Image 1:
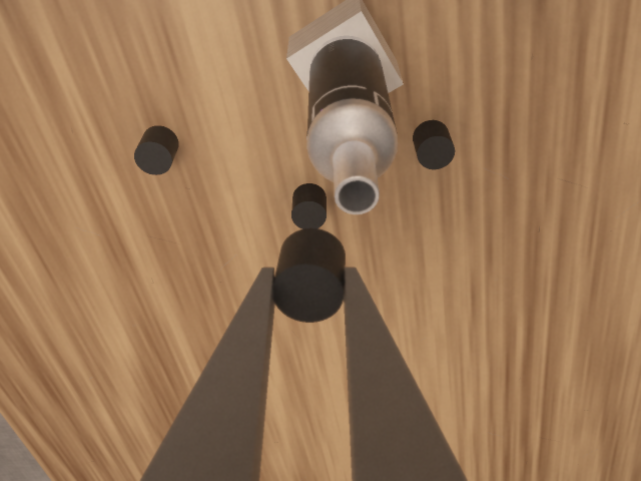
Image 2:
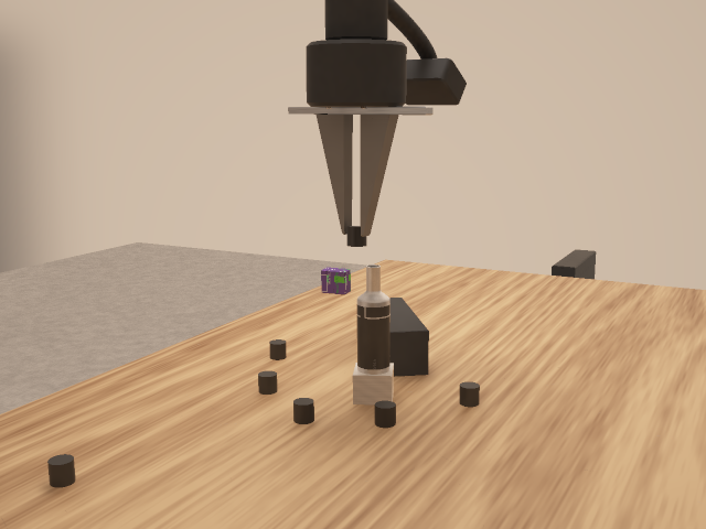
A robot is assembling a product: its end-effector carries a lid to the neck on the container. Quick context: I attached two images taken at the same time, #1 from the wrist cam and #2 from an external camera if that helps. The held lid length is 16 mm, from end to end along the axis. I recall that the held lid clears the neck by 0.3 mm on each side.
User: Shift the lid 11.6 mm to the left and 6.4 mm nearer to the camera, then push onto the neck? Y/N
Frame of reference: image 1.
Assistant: No. That move goes the wrong way. Tilt the lid's tail end 3.3 degrees to the right and 5.1 degrees further from the camera, pivoting on its leading end. Move the lid 11.6 mm to the right and 6.4 mm nearer to the camera. Then guide it straight on.

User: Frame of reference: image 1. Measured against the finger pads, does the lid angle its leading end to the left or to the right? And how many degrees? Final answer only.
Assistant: right, 3.5 degrees
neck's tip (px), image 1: (356, 196)
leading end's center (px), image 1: (312, 255)
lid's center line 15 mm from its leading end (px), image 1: (308, 292)
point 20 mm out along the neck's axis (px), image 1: (361, 242)
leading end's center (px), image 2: (357, 246)
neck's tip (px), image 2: (373, 266)
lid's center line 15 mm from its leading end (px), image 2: (357, 227)
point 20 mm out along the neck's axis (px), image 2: (373, 241)
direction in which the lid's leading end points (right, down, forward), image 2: [0.00, 1.00, 0.10]
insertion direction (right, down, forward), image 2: [0.01, 0.98, 0.20]
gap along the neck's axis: 16.2 mm
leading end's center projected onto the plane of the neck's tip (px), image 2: (357, 265)
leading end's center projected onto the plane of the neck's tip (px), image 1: (313, 218)

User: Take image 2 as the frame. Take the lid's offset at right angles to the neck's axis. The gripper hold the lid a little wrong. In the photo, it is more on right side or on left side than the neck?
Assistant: Left side
